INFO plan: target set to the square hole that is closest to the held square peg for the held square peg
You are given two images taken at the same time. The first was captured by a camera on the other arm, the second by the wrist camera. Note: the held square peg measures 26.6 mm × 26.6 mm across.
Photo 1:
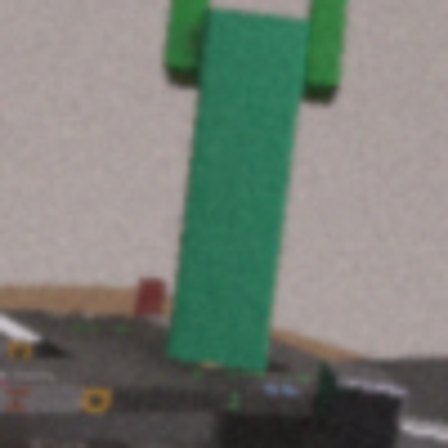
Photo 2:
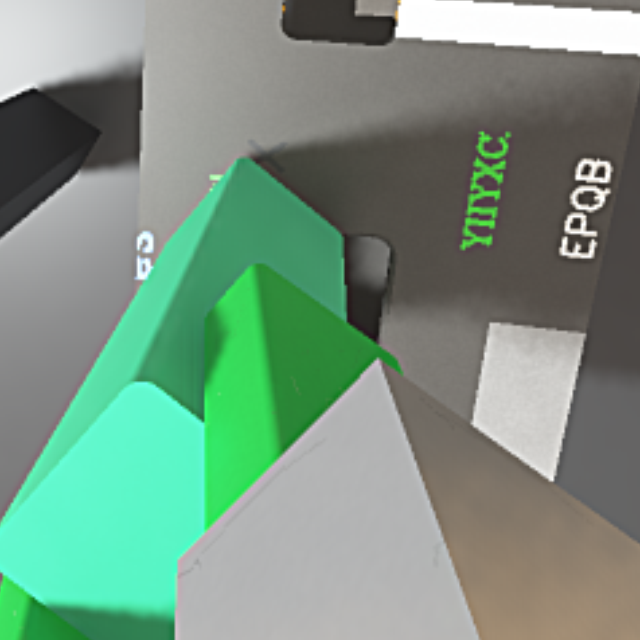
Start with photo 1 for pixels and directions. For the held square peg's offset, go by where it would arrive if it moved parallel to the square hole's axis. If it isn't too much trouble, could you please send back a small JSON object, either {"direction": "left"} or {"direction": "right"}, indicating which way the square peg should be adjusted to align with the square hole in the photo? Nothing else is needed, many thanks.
{"direction": "right"}
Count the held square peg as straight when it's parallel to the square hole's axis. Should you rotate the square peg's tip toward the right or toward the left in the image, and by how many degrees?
Toward the left, 2.2°
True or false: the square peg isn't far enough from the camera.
True
